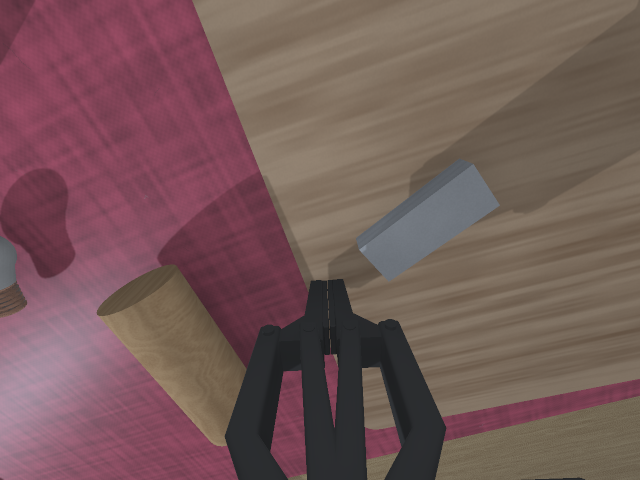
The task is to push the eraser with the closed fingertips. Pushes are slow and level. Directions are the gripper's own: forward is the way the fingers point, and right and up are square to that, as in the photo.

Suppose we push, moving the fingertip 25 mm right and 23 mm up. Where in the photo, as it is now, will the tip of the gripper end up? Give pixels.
(380, 248)

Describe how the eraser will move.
It slides along with almost no turn.
